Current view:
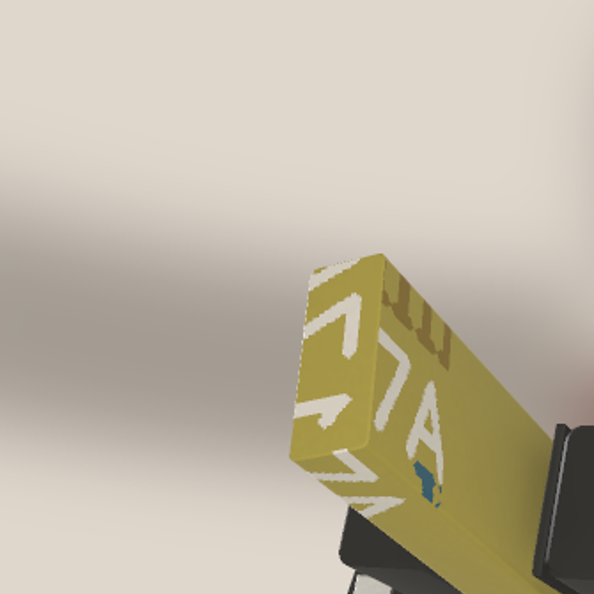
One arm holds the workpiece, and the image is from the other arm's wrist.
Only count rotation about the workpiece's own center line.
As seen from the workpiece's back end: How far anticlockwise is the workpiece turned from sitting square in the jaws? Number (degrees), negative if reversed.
-11
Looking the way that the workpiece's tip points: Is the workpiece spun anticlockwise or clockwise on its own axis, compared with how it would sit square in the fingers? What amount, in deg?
Clockwise, 11°
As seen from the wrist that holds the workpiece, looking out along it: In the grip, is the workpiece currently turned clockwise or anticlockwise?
Clockwise
